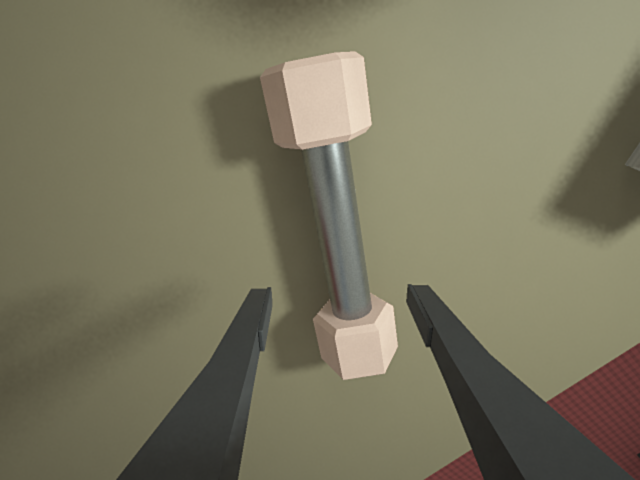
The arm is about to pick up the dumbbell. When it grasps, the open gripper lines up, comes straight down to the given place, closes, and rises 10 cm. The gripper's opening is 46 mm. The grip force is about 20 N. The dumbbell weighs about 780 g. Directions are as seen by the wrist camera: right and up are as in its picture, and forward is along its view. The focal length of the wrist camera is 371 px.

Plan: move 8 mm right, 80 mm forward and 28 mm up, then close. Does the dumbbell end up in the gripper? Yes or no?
Yes

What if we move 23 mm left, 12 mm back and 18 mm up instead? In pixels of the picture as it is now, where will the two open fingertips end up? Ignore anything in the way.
[192, 244] and [341, 241]

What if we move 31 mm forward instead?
[281, 285] and [389, 282]
